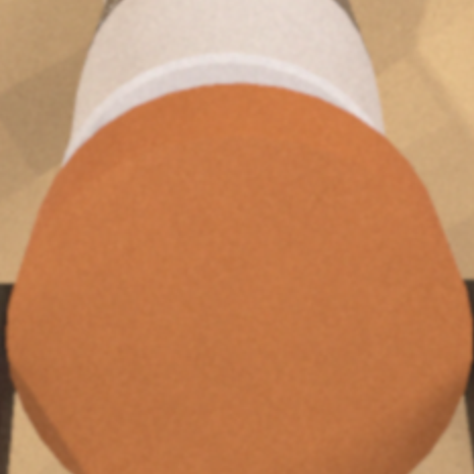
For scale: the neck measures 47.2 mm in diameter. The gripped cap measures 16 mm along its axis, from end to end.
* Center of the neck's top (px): (227, 220)
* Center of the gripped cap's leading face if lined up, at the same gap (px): (227, 278)
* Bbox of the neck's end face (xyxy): [61, 63, 394, 363]
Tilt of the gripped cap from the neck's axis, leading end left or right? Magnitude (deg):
0°
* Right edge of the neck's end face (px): (395, 219)
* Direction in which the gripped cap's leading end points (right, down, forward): [0.05, -0.36, 0.93]
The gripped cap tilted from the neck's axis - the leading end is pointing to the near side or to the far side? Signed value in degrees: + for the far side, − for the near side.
0
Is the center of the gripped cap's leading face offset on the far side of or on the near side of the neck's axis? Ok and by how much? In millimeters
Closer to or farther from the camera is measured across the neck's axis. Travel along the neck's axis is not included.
0 mm
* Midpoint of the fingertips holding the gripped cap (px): (235, 291)
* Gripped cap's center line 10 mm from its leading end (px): (236, 319)
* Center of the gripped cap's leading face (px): (235, 277)
